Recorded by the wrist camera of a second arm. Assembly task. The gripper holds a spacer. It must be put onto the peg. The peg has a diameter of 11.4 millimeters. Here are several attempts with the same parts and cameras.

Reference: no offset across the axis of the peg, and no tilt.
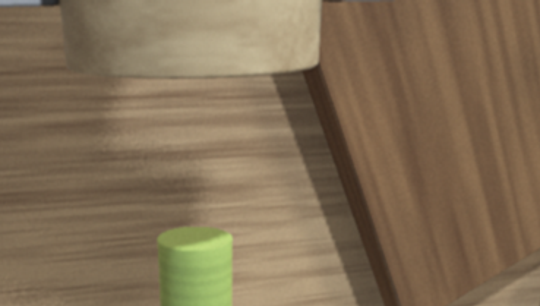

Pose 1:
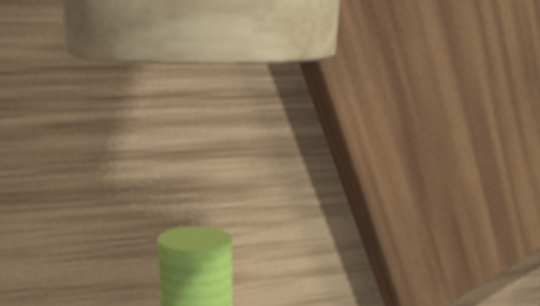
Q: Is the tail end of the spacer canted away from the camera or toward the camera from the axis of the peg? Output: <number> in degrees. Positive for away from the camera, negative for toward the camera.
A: 0
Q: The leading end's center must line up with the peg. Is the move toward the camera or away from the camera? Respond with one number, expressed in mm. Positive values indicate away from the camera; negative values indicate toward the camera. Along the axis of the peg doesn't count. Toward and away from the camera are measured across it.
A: 5.6
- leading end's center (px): (200, 52)

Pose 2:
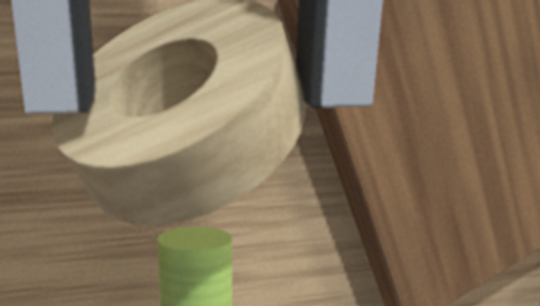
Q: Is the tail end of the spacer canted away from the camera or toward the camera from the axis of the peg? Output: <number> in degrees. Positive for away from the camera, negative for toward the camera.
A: -26
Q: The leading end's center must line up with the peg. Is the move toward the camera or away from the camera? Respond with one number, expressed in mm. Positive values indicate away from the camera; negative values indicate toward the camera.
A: -2.7
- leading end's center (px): (192, 140)

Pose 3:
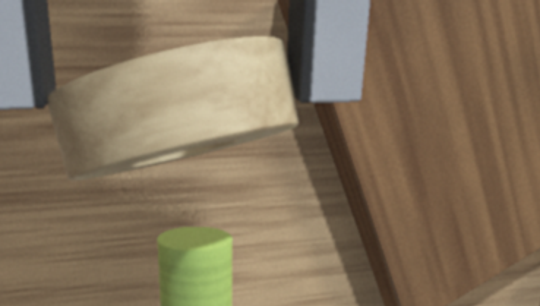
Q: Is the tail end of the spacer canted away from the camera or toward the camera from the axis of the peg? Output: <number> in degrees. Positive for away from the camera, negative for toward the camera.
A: 14
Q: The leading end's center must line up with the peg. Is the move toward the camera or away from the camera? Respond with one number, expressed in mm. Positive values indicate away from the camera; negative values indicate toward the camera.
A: -0.5
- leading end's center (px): (182, 154)

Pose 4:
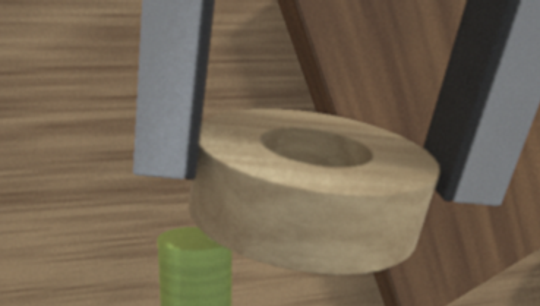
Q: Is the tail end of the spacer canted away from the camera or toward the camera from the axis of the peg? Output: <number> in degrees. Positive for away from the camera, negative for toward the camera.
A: -7
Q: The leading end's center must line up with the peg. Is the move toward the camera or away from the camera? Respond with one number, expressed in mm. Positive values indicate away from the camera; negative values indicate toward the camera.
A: 0.0
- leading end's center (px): (301, 219)

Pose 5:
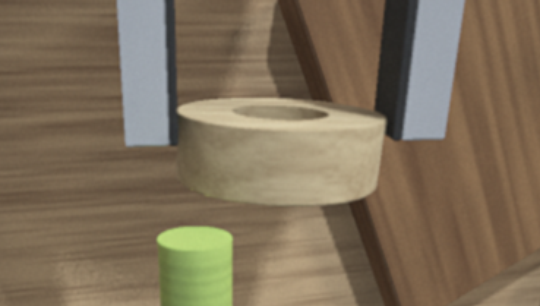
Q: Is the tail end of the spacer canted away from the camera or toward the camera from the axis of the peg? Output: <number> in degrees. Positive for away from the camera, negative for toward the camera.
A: 0
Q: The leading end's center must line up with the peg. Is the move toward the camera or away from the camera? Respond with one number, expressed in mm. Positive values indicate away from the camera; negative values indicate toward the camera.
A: -18.0
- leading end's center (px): (275, 179)

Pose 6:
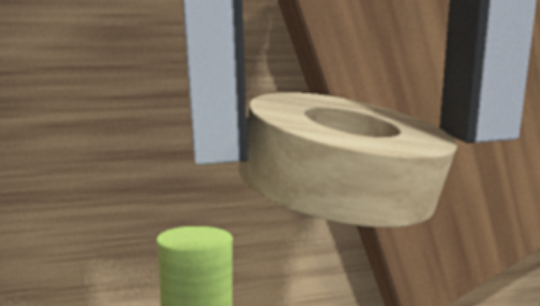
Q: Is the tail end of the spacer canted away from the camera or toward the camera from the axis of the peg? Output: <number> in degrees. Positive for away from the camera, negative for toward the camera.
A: -4
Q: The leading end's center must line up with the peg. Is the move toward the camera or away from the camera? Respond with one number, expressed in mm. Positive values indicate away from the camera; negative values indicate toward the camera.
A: -19.2
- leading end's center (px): (335, 186)
